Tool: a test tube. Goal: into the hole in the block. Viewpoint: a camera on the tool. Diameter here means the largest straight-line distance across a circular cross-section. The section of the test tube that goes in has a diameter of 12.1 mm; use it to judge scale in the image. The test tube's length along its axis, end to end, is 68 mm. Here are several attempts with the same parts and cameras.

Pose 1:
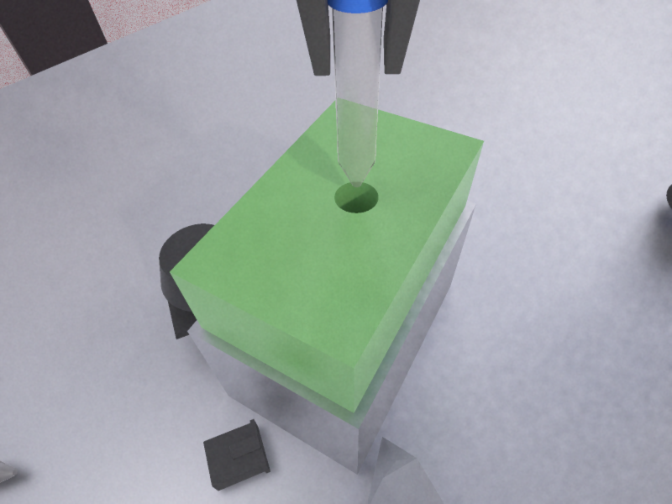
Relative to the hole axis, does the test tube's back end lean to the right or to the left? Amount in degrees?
0°

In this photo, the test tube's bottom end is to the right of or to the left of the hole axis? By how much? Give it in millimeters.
0.0 mm

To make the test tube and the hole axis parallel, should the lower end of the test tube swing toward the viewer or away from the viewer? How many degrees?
0°
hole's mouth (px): (356, 196)

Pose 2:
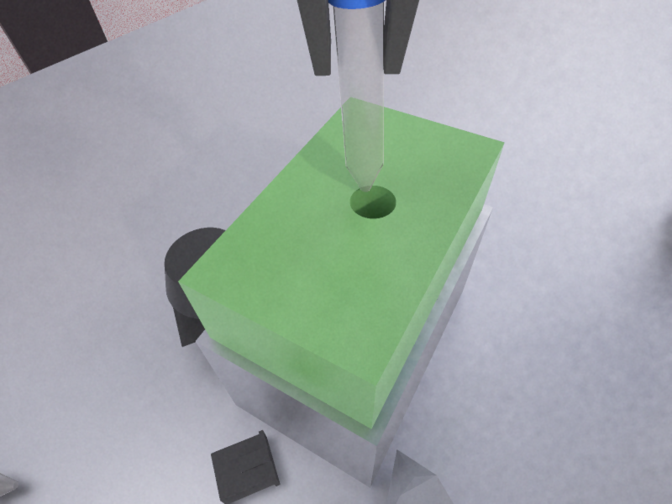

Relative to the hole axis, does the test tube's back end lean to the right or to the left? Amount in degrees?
left, 3°

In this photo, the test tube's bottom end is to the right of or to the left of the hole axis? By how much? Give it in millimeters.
left, 2.6 mm

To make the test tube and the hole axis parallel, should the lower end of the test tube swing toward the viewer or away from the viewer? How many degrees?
away, 4°
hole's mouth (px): (372, 201)

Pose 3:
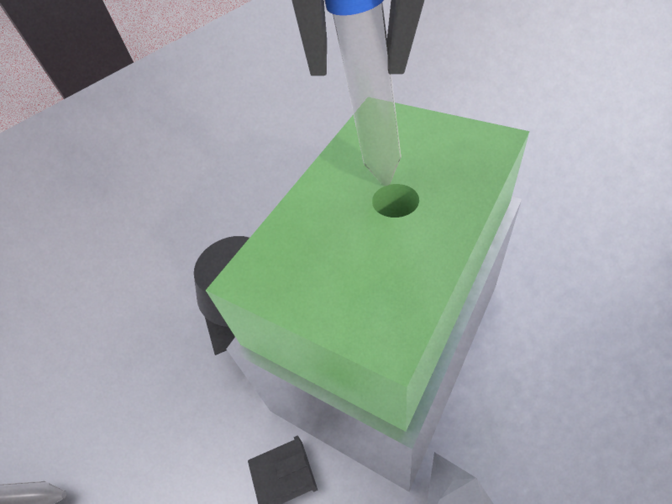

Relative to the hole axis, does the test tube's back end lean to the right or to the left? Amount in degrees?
left, 5°

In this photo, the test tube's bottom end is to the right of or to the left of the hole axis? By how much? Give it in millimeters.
left, 3.0 mm

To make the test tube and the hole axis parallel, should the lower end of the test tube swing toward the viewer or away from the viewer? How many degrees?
0°
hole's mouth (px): (395, 200)

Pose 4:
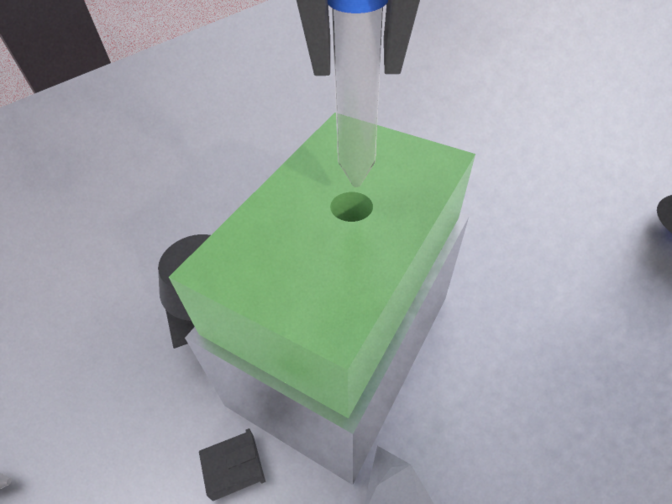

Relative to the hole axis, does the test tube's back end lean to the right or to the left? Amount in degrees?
0°

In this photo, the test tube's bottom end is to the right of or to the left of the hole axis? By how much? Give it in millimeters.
right, 1.7 mm

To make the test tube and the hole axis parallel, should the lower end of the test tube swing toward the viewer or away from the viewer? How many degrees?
toward, 2°
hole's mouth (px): (351, 206)

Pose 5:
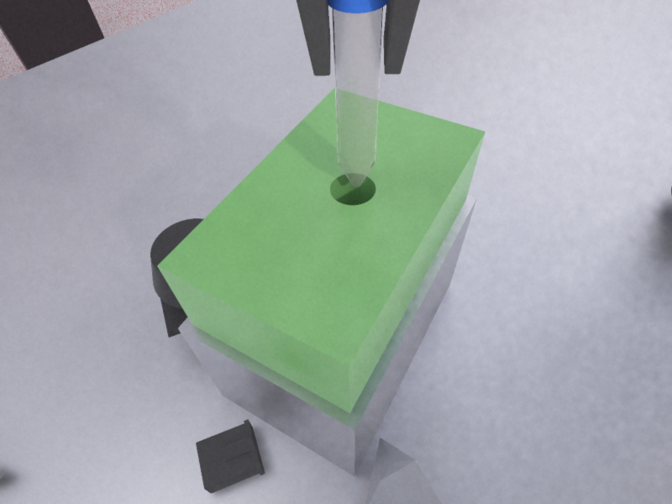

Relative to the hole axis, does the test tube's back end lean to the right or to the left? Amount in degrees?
0°

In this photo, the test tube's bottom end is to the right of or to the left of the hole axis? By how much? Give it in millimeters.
right, 1.2 mm

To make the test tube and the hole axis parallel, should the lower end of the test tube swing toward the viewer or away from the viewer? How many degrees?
0°
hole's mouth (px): (352, 188)

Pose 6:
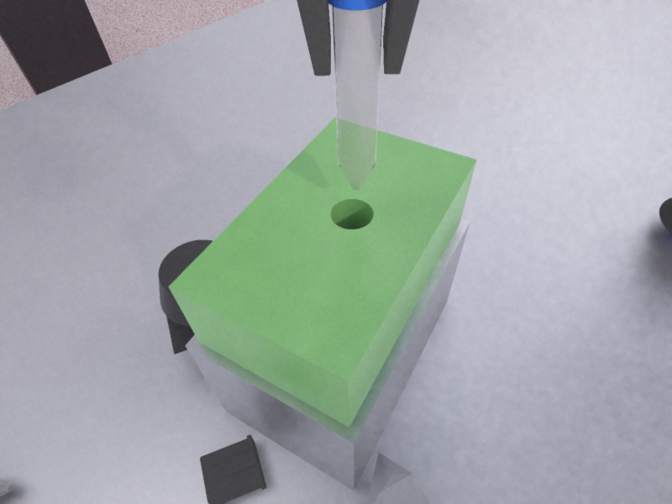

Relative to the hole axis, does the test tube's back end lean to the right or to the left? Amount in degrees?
0°

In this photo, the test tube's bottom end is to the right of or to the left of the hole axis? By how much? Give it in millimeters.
right, 1.7 mm

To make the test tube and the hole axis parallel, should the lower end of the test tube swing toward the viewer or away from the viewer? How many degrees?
0°
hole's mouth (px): (352, 213)

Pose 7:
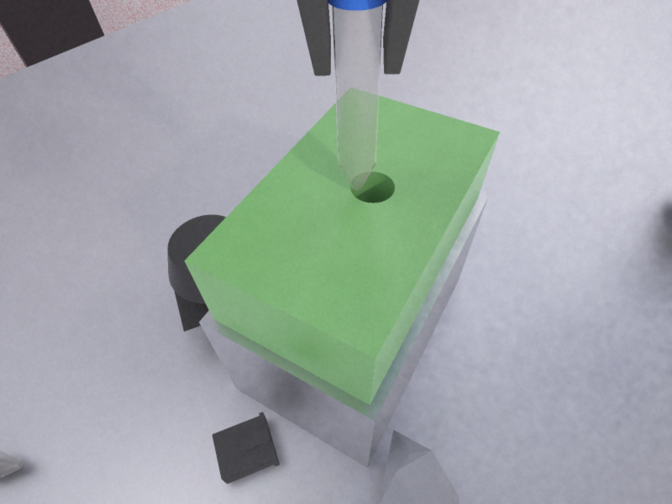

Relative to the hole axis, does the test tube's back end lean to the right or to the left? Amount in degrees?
left, 1°

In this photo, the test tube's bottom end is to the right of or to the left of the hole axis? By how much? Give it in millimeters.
left, 5.3 mm

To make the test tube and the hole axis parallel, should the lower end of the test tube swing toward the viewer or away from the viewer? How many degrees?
away, 2°
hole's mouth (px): (372, 186)

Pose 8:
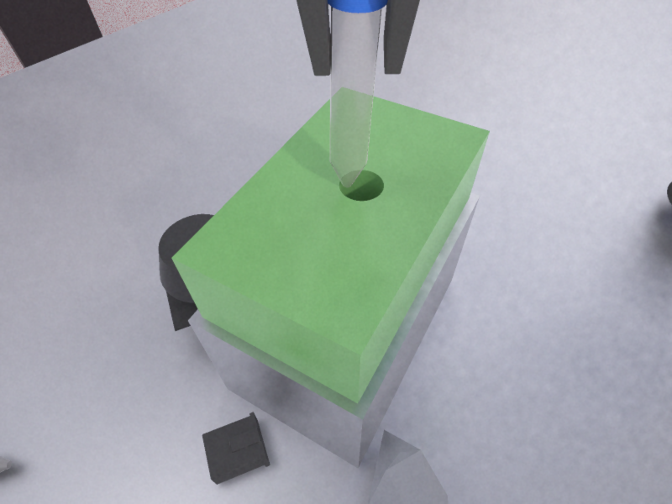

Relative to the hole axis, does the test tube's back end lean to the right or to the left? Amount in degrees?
right, 2°

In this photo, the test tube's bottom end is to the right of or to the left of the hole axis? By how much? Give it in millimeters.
left, 4.9 mm

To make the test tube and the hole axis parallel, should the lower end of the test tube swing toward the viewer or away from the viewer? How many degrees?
0°
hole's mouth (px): (361, 185)
